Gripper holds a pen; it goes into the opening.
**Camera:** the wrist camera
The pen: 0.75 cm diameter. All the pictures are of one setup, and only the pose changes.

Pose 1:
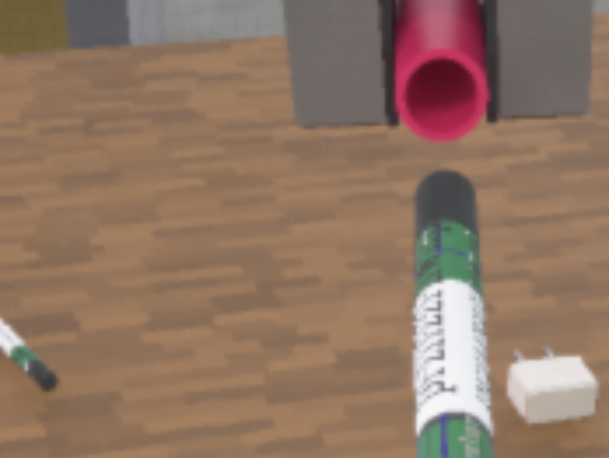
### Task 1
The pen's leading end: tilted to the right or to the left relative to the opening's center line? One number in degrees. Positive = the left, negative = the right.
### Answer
0
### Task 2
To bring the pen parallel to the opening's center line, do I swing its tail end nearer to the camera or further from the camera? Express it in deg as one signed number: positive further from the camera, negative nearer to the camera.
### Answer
0
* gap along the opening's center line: 29 mm

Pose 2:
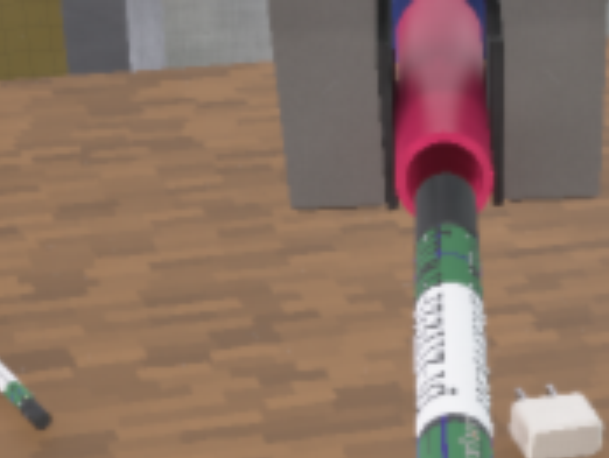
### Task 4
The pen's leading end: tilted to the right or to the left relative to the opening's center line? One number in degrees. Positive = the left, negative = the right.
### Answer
0
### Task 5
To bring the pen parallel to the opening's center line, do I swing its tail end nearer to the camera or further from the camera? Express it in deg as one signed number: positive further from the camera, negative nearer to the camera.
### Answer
0
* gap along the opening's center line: 9 mm

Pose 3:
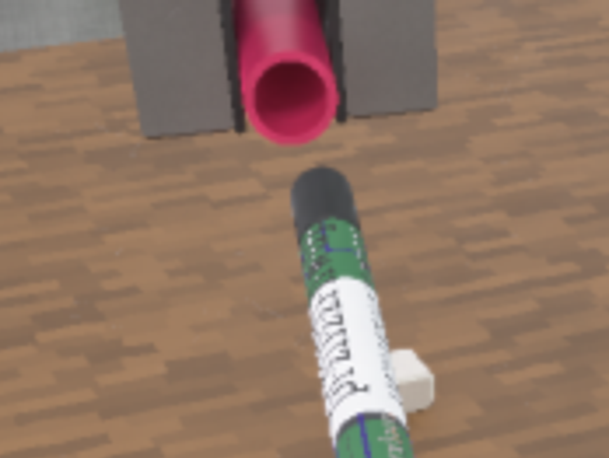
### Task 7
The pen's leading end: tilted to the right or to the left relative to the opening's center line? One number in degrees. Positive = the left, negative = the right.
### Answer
0
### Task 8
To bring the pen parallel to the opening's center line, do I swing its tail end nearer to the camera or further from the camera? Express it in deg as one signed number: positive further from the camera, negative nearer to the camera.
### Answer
0
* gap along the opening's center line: 28 mm
